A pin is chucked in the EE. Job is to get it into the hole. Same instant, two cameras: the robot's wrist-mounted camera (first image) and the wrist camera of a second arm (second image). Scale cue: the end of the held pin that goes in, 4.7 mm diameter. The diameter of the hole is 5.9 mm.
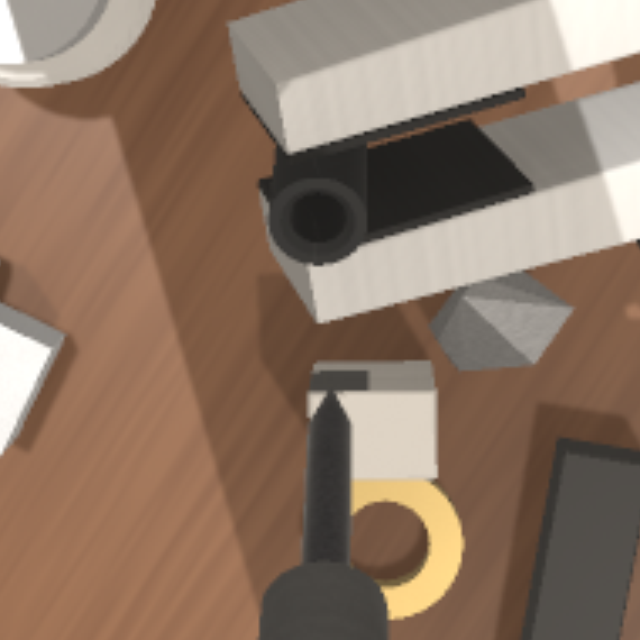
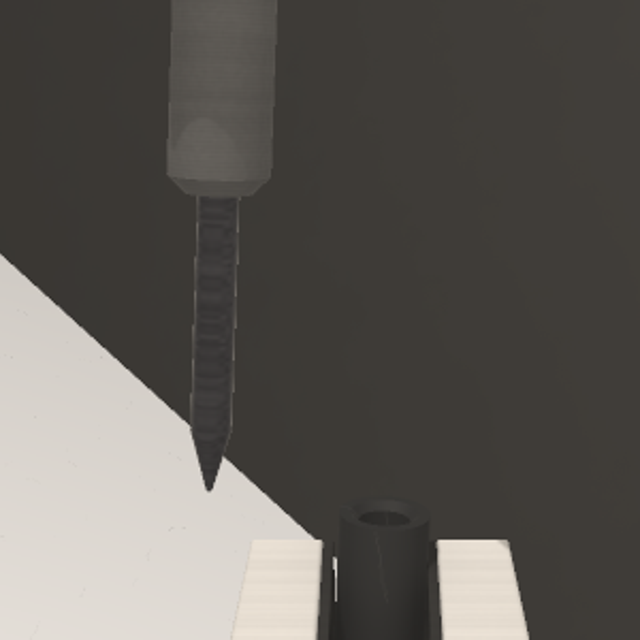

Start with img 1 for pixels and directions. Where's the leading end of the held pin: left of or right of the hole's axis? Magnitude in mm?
2 mm right

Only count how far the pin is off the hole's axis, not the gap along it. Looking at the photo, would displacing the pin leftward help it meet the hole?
Yes

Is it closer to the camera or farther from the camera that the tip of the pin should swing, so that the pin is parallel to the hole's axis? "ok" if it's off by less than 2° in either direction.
ok

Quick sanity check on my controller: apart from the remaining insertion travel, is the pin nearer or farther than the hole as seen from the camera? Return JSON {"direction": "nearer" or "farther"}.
{"direction": "farther"}

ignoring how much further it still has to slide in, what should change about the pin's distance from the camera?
make it closer
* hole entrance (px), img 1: (317,222)
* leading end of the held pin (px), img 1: (331,391)
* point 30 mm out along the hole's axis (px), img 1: (309,381)
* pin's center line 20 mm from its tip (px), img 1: (327,504)
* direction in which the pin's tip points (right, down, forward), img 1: [0.02, -0.47, 0.88]
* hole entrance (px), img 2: (384,512)
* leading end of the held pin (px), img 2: (209,490)
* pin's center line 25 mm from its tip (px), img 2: (216,272)
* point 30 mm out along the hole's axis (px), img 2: (396,247)
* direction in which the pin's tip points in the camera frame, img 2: [-0.04, 1.00, 0.05]
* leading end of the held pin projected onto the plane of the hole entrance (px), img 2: (208,499)
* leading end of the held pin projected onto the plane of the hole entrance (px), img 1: (331,386)

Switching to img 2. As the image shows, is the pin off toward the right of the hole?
No

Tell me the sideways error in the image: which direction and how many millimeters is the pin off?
Left, 20 mm
